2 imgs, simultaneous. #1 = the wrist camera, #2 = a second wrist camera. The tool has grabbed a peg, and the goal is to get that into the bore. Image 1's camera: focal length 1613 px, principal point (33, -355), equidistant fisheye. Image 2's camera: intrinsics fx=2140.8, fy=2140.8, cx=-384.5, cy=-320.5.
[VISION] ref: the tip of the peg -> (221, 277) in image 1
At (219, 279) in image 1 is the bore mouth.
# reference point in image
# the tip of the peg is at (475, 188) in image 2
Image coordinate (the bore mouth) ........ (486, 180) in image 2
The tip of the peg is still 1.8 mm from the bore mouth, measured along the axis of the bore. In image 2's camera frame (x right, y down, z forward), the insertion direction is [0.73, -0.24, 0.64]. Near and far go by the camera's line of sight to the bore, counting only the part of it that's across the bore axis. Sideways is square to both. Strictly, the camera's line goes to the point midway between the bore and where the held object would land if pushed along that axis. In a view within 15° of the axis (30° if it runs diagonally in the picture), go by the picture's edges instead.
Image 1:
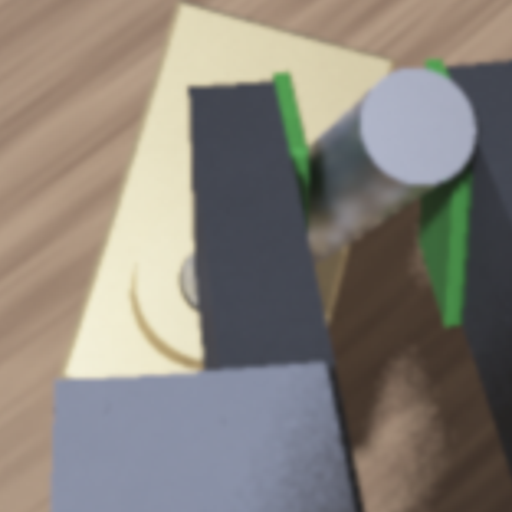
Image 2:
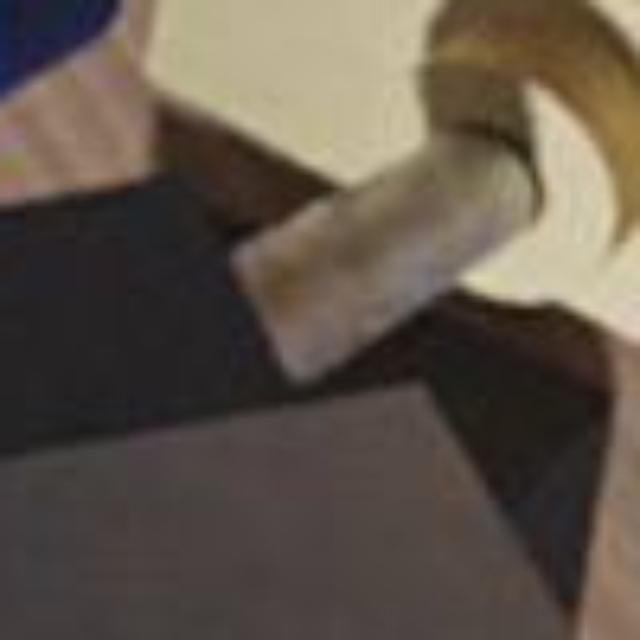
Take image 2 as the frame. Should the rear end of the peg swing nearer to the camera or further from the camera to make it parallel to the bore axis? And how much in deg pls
Further, 5°

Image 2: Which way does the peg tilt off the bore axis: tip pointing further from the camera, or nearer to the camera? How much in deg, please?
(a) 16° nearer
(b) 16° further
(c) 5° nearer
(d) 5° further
d

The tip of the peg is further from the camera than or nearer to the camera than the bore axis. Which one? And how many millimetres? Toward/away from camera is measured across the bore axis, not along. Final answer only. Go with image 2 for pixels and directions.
0 mm

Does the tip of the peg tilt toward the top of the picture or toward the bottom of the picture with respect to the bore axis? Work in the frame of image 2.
Down

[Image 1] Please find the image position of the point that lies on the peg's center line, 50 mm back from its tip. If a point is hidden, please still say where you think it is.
(335, 191)

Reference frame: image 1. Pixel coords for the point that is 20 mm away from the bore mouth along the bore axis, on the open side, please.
(238, 251)

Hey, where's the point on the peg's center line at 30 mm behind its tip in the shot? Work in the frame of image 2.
(284, 306)

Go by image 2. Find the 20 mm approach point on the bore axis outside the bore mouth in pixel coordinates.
(366, 280)

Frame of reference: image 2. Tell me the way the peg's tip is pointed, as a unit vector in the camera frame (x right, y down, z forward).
[0.74, -0.13, 0.66]

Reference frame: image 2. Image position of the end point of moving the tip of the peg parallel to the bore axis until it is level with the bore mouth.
(486, 180)

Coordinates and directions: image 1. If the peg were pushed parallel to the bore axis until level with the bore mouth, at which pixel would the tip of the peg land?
(219, 279)
